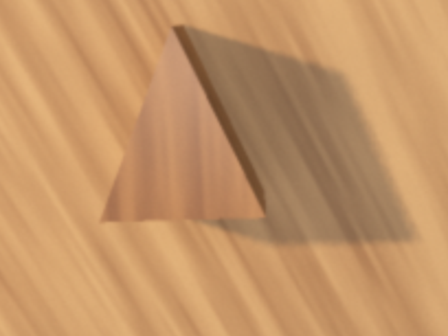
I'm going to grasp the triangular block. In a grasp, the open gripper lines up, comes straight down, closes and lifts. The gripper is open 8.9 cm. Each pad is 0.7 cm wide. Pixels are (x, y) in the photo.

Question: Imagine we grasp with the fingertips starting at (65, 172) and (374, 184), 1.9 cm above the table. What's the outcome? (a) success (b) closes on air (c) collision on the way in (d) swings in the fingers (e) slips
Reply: a
